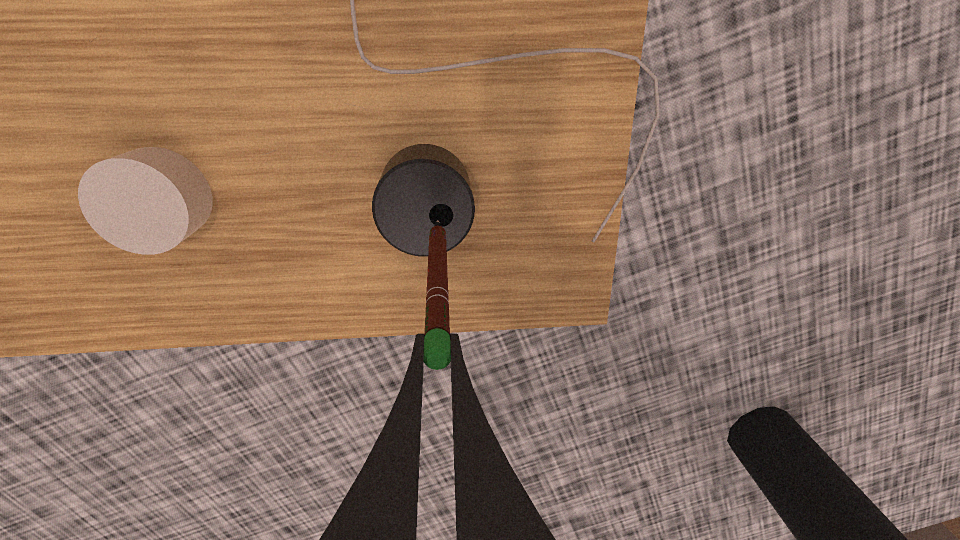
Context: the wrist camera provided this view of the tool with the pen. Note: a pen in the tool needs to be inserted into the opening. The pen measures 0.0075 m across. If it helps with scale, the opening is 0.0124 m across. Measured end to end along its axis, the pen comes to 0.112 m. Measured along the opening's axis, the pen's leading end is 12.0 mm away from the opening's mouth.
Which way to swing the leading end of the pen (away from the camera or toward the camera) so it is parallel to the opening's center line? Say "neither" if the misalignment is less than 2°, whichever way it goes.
neither
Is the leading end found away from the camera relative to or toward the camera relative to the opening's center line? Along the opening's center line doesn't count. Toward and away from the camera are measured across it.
Toward
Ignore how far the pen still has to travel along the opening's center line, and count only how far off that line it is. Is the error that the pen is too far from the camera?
No
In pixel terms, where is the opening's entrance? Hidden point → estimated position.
[441, 215]
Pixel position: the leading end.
[437, 221]
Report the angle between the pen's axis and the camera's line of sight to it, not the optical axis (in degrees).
20
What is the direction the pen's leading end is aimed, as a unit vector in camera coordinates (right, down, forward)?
[-0.08, -0.43, 0.90]
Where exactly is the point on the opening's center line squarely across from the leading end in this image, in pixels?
[441, 223]
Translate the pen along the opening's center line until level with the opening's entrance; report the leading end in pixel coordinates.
[437, 213]
